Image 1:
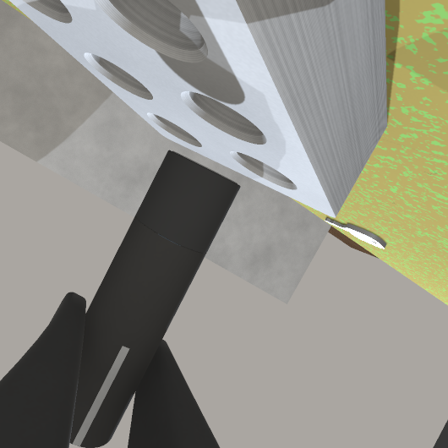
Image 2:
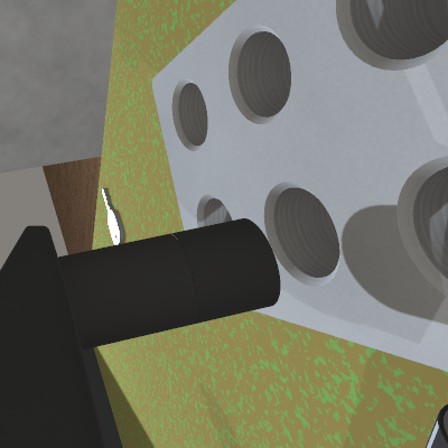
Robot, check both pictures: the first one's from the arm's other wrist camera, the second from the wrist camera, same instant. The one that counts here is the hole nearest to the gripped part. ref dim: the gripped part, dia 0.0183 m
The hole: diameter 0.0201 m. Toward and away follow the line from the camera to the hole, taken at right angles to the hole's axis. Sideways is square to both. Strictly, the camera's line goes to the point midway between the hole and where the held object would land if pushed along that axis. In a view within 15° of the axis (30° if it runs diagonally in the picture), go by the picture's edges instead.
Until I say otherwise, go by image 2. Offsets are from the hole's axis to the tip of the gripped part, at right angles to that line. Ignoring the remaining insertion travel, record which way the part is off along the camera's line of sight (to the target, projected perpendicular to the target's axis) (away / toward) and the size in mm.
Toward, 1.0 mm

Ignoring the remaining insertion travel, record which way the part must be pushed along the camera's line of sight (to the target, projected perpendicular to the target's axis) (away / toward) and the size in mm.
Away, 1.0 mm

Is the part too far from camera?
No

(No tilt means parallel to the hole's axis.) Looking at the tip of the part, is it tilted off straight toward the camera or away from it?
Toward

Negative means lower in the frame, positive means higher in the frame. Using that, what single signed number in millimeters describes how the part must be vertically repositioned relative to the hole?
+3.6 mm

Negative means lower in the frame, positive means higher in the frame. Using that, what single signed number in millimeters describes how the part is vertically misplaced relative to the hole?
-3.6 mm

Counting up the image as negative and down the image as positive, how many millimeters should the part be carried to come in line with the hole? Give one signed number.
-3.6 mm
